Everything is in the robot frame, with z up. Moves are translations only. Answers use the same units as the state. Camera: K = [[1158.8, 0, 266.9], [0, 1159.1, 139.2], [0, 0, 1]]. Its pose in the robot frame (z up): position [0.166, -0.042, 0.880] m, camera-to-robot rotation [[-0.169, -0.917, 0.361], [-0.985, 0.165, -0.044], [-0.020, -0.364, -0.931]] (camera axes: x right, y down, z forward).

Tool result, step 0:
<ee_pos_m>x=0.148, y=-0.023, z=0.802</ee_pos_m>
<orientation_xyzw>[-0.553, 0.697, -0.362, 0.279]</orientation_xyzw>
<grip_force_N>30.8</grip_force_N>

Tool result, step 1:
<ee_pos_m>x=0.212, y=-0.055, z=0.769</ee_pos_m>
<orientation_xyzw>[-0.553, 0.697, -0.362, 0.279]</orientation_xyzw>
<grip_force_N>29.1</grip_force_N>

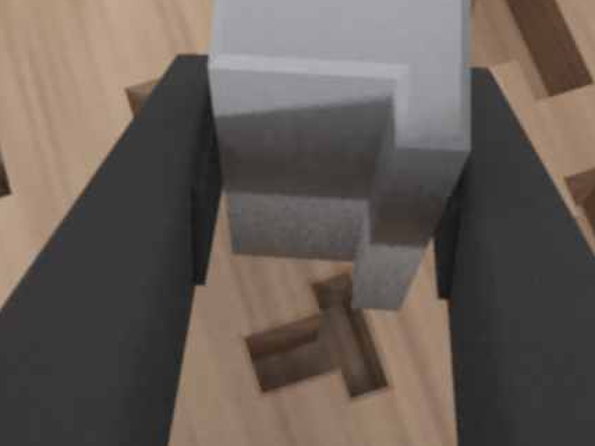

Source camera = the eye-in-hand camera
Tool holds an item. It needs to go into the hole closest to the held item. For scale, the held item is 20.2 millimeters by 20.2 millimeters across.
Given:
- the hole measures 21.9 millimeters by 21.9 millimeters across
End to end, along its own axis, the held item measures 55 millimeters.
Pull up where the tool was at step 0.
x=0.148, y=-0.023, z=0.802

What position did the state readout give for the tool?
x=0.212, y=-0.055, z=0.769

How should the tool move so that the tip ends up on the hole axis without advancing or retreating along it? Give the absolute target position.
x=0.211, y=-0.055, z=0.769

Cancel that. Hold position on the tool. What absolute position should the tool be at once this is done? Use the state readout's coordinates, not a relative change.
x=0.212, y=-0.055, z=0.769
